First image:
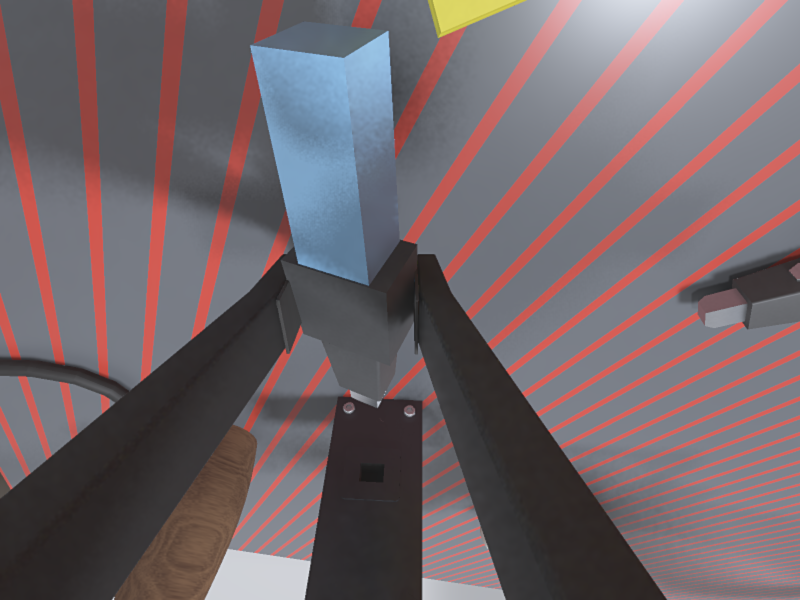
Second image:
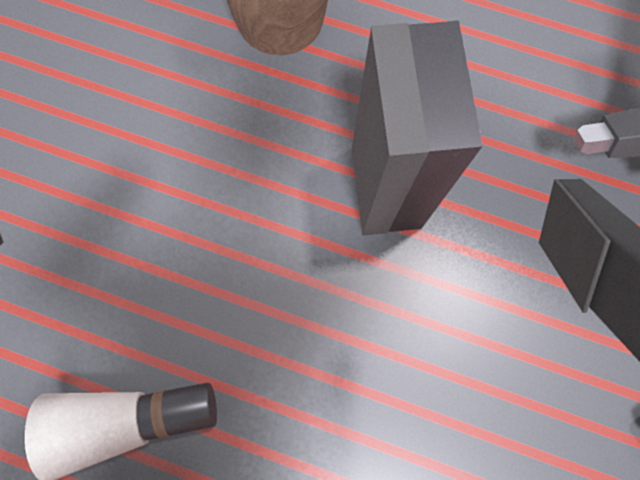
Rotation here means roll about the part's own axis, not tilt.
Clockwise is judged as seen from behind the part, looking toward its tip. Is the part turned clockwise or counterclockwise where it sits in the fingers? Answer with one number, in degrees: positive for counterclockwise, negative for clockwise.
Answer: -23.2

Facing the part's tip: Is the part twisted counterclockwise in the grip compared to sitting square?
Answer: Yes

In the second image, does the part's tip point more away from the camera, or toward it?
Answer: Toward

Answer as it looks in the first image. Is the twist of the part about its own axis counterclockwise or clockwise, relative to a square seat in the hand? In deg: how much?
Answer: Clockwise, 23.2°

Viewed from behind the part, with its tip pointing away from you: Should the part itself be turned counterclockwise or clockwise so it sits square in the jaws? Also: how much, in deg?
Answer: Counterclockwise, 23.2°
